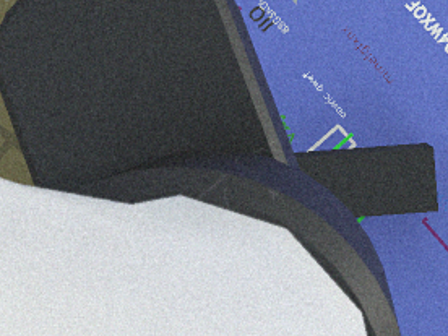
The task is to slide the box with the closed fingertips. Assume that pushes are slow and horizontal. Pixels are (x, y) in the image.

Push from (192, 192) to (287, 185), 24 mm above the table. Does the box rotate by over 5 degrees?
No.
